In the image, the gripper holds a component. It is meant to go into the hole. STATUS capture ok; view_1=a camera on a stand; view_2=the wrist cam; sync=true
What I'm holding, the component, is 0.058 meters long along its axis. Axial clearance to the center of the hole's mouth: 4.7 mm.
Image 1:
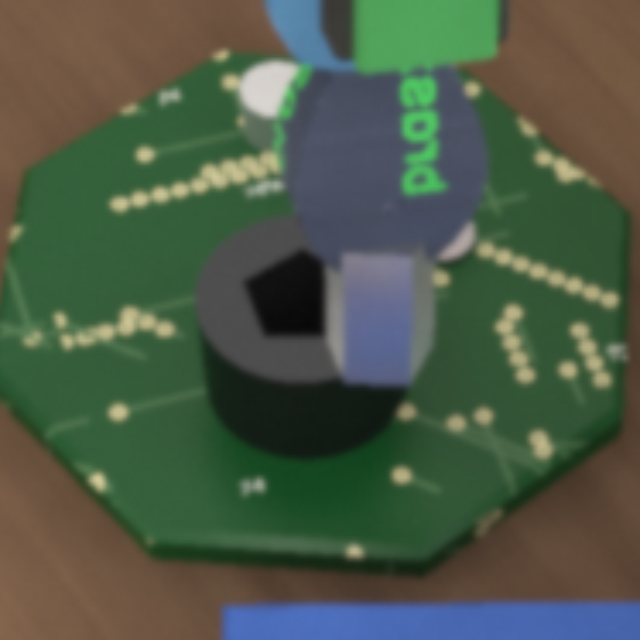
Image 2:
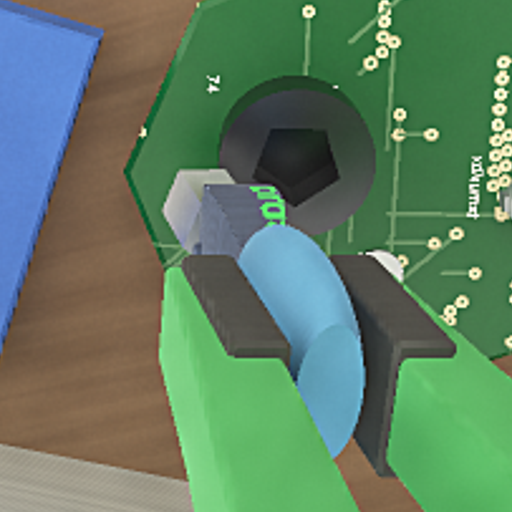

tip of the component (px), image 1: [379, 357]
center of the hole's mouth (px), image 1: [301, 296]
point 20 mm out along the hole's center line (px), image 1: [292, 151]
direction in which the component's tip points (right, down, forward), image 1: [-0.06, 0.67, 0.74]
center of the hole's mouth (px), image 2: [296, 164]
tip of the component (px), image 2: [198, 198]
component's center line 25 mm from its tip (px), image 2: [244, 267]
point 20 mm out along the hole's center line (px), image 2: [305, 200]
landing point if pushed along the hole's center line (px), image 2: [199, 190]
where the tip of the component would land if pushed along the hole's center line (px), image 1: [379, 388]
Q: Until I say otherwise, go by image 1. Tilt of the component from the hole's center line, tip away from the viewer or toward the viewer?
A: toward
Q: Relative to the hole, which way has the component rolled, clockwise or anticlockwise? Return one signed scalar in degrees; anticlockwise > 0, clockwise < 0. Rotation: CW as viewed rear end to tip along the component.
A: -2.4
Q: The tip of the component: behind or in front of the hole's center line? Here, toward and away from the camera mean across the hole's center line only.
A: in front
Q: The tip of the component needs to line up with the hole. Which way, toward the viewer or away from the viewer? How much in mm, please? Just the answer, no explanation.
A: 11.1 mm away
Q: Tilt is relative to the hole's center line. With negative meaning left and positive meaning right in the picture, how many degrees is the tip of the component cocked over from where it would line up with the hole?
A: -1.6°
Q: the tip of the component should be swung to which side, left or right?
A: right
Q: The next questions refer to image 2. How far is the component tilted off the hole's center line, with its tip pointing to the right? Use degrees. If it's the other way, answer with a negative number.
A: -13.1
